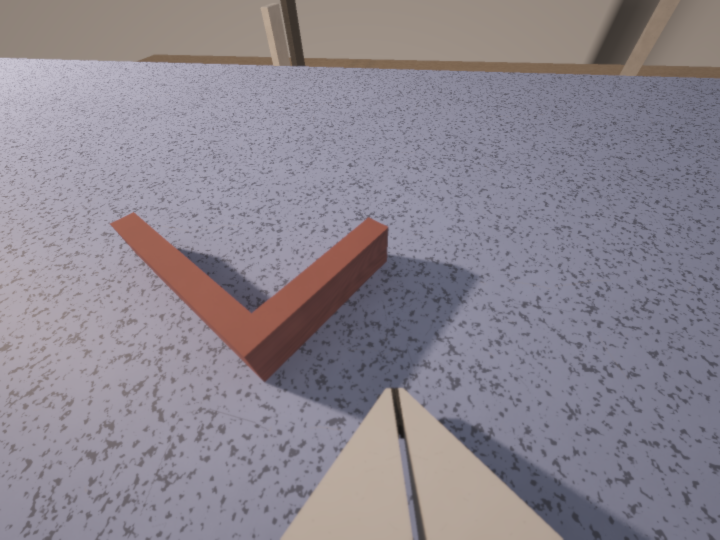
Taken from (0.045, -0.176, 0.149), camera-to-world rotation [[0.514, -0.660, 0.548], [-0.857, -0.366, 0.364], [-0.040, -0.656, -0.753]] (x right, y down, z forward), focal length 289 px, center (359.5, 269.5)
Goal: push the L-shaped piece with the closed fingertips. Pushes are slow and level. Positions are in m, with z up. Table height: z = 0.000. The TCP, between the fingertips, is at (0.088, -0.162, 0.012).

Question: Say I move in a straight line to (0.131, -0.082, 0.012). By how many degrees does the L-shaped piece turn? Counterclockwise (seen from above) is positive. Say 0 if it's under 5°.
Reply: 14
